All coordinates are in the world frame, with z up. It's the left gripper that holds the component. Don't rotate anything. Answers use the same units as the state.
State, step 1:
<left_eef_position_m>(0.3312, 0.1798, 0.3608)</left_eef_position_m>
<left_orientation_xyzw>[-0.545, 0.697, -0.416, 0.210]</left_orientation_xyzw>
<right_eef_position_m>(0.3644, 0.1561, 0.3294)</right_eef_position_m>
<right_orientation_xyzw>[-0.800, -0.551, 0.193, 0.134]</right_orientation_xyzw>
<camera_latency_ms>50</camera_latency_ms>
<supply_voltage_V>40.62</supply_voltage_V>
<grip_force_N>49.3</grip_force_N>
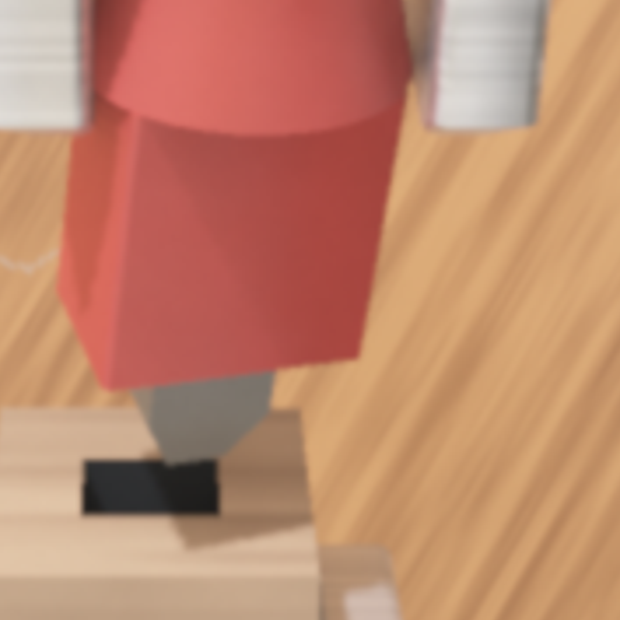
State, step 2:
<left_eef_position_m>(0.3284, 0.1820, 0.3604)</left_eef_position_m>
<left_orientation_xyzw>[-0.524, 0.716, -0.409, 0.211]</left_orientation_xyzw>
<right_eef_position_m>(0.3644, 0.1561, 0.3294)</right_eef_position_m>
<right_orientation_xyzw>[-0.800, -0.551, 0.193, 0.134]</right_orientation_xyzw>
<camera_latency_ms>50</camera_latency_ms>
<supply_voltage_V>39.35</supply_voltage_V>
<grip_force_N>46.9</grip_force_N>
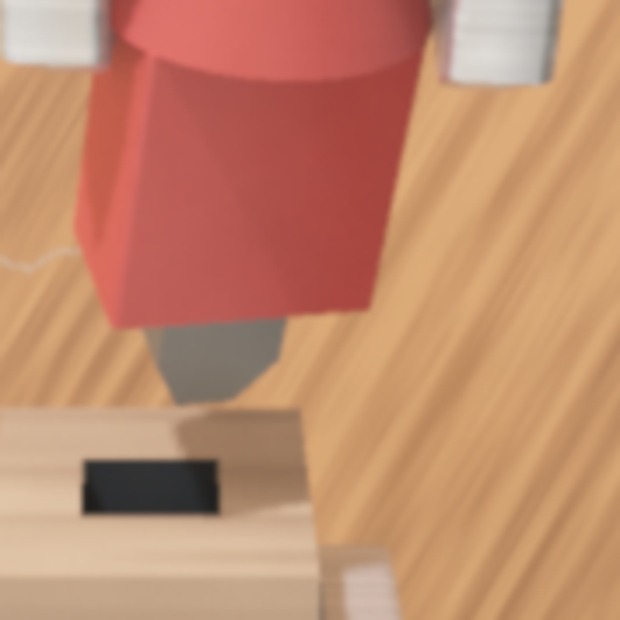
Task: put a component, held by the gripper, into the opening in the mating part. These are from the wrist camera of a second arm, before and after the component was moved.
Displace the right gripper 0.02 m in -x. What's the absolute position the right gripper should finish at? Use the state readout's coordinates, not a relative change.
(0.3444, 0.1561, 0.3294)
